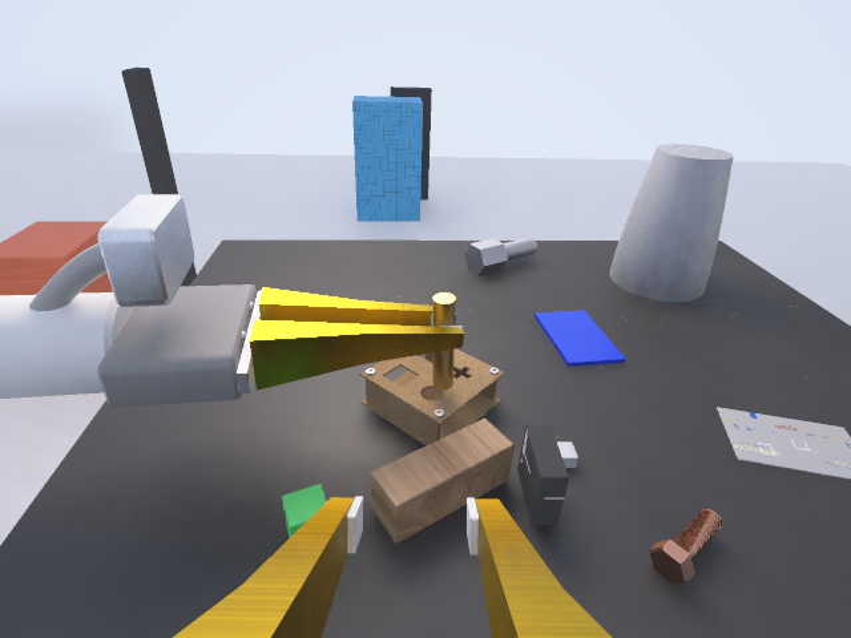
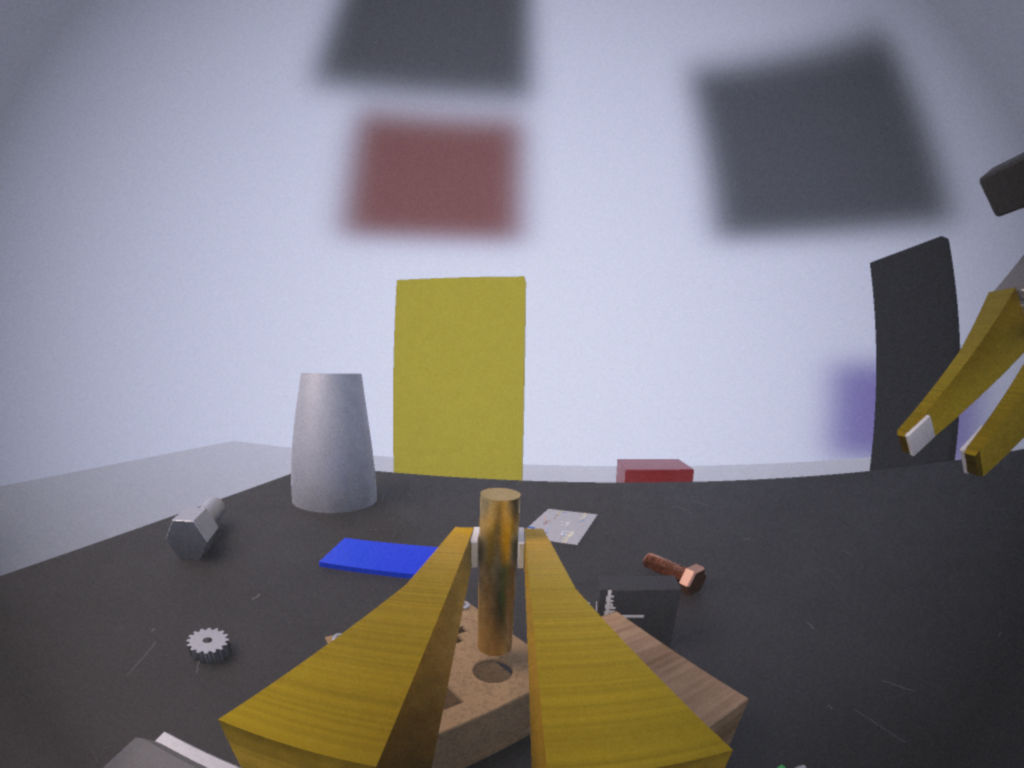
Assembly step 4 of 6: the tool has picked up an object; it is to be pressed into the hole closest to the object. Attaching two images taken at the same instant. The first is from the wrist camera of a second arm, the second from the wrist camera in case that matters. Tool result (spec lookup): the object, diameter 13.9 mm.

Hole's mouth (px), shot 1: (432, 393)
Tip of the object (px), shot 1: (442, 383)
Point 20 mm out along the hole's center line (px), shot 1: (433, 369)
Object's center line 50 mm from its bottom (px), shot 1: (443, 321)
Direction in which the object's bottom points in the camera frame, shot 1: [0.01, 0.84, 0.54]
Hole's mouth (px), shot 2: (493, 670)
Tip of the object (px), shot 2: (494, 645)
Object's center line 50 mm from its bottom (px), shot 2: (498, 538)
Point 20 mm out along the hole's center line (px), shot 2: (493, 631)
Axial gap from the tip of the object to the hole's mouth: 7.7 mm
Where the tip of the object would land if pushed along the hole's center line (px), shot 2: (494, 659)
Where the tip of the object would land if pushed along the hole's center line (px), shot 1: (442, 392)
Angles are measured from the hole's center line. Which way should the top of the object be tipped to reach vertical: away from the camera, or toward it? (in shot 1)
away
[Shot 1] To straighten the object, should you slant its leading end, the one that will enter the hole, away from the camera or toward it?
toward
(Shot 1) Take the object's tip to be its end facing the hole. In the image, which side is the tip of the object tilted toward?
Right
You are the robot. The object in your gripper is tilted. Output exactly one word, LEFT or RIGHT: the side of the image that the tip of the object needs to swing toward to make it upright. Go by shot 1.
LEFT
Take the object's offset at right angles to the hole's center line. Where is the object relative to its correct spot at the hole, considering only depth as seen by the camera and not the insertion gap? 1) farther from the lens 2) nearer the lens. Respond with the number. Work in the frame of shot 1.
1
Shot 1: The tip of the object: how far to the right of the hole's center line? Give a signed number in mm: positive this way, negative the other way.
+7.0
